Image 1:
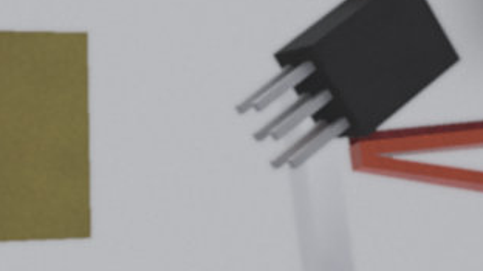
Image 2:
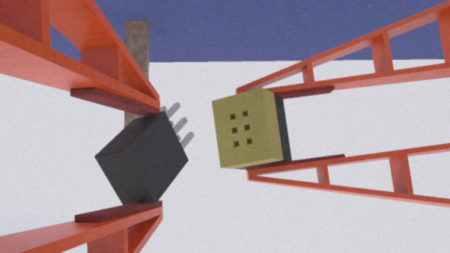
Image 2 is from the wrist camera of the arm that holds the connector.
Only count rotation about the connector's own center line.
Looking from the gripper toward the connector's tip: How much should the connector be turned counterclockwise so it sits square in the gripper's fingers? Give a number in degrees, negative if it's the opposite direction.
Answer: -9
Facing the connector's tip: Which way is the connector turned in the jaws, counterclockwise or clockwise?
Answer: Clockwise
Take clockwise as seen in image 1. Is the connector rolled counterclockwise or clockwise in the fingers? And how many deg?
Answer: Clockwise, 9 degrees
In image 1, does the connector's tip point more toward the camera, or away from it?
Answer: Toward
